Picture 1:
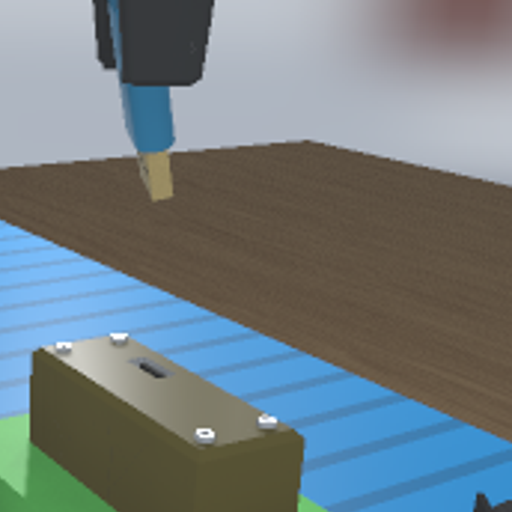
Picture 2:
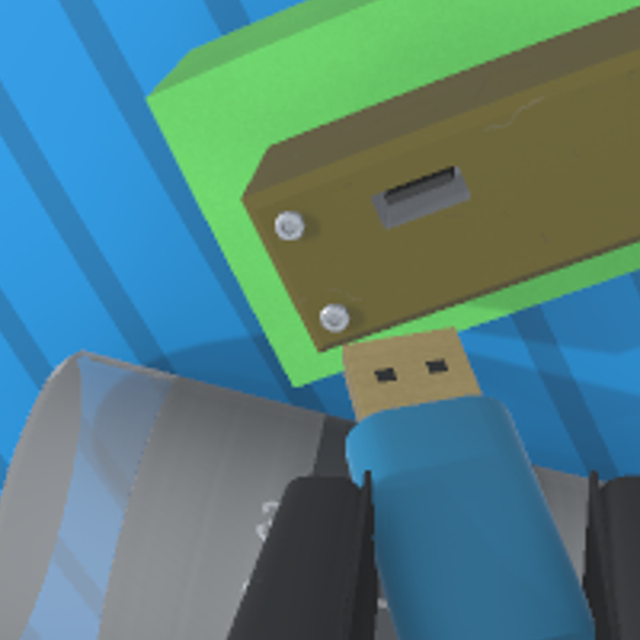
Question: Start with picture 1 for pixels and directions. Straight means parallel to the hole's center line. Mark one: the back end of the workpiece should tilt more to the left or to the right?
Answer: right

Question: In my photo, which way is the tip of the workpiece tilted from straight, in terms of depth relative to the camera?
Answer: Away from the camera

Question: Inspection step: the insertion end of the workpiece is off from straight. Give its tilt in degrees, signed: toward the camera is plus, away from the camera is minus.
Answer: -19°

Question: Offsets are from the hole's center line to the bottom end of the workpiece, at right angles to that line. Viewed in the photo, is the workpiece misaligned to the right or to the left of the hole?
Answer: Left

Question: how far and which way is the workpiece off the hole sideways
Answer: 1 mm left

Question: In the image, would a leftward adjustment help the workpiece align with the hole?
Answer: No

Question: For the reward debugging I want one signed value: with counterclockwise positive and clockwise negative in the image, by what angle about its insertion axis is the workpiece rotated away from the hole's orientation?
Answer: -21°

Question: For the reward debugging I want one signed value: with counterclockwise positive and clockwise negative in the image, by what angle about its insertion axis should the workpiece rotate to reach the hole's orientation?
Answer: 21°

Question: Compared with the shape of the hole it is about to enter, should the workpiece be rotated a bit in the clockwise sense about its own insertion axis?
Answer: No
